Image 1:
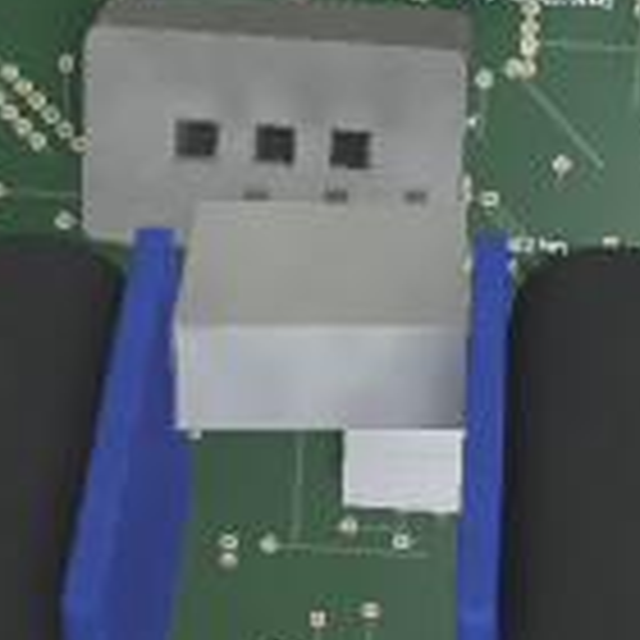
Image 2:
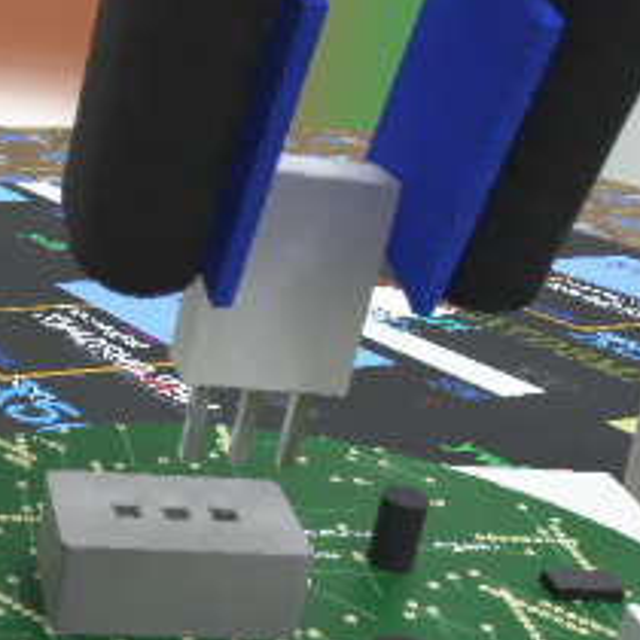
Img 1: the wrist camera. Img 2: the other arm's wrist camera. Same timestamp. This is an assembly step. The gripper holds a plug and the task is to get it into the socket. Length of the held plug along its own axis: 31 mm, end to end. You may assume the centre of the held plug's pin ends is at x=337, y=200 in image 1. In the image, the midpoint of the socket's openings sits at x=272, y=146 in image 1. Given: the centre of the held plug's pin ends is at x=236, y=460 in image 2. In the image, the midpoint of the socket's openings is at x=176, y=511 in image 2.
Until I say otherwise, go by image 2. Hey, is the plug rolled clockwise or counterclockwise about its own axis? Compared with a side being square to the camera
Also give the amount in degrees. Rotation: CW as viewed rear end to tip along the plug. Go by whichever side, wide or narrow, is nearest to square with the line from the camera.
23° counterclockwise

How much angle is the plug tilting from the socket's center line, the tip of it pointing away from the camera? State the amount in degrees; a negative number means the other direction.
-1

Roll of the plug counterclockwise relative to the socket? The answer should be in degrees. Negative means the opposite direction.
3

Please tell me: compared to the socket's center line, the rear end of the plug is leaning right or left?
Right

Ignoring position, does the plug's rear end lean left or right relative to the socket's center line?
Right
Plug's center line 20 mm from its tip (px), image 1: x=328, y=311
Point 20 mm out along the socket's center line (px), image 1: x=241, y=246
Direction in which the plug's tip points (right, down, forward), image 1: [-0.05, -0.33, 0.94]
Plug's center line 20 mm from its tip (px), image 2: x=280, y=273
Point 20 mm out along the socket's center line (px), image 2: x=206, y=330
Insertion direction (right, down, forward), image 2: [-0.10, 0.92, 0.39]
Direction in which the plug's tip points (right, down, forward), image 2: [-0.15, 0.91, 0.38]
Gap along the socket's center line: 7 mm
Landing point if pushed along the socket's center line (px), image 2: x=225, y=519
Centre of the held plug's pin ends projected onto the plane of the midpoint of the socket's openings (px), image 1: x=344, y=168

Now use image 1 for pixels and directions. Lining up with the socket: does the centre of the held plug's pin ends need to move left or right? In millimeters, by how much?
5 mm left

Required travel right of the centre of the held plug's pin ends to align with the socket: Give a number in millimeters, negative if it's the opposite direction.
-5
